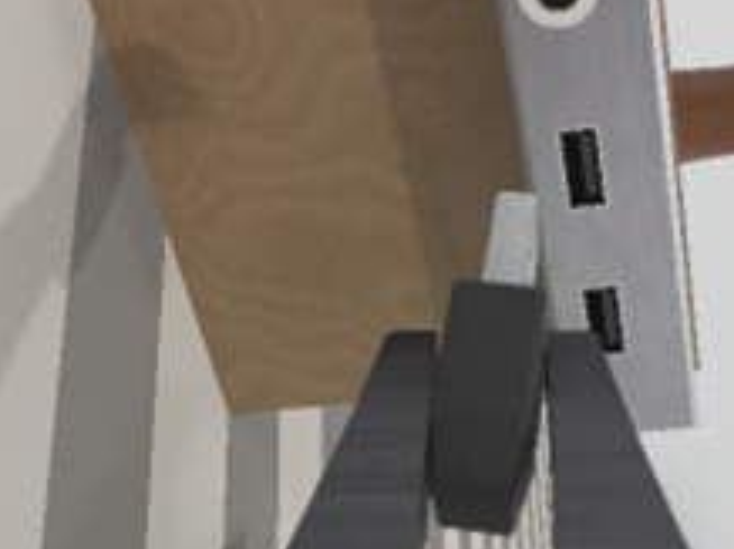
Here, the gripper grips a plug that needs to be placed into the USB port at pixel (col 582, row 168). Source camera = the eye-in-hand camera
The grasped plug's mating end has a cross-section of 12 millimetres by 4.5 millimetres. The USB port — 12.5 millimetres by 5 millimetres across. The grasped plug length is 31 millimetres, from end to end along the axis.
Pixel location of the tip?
(518, 223)
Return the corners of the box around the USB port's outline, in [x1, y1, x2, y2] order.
[558, 127, 606, 208]
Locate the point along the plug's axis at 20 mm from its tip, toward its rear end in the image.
(491, 389)
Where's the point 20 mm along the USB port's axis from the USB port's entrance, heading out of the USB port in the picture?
(590, 266)
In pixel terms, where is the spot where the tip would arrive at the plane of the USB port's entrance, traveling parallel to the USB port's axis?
(519, 133)
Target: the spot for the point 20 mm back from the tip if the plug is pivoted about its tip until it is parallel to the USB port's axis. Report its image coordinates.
(515, 351)
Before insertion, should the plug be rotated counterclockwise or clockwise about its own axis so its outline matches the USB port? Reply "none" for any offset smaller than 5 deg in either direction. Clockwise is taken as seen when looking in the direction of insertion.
Counterclockwise
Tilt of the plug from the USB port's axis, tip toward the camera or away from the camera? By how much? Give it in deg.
17.5 deg toward
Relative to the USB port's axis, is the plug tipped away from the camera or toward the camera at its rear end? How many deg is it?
17.5 deg away
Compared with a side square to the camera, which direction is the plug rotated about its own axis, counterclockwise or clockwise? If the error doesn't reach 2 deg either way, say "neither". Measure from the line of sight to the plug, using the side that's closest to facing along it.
Counterclockwise
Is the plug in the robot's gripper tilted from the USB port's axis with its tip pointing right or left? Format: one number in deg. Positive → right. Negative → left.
7.7
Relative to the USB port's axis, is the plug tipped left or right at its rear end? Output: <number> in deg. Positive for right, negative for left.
-7.7
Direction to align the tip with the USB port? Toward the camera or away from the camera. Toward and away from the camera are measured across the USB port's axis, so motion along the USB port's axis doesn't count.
Away
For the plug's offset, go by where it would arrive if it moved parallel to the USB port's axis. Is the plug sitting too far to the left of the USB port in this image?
Yes
